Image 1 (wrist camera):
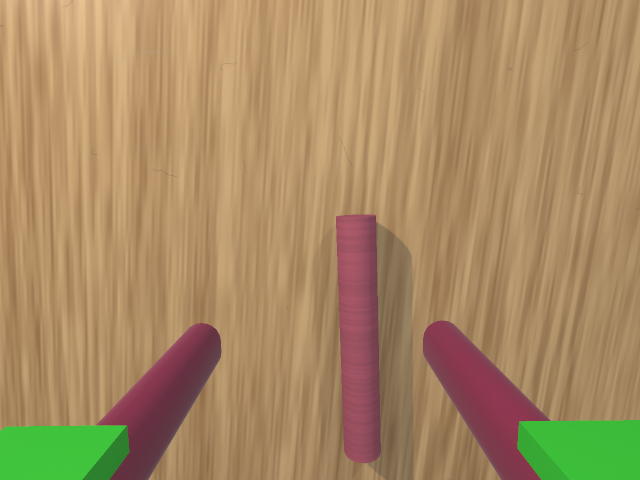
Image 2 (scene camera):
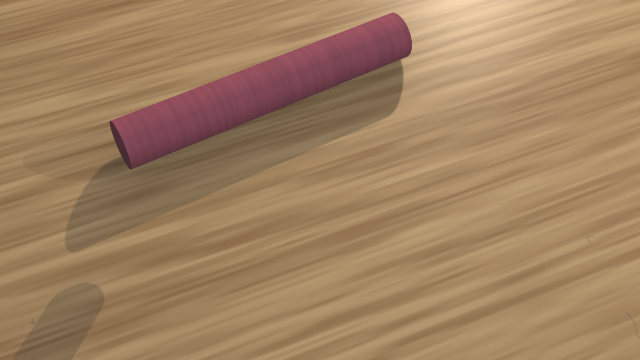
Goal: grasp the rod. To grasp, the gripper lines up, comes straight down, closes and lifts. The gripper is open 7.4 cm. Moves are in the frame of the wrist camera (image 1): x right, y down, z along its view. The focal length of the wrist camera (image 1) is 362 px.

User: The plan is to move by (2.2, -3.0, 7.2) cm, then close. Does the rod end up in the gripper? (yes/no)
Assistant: yes
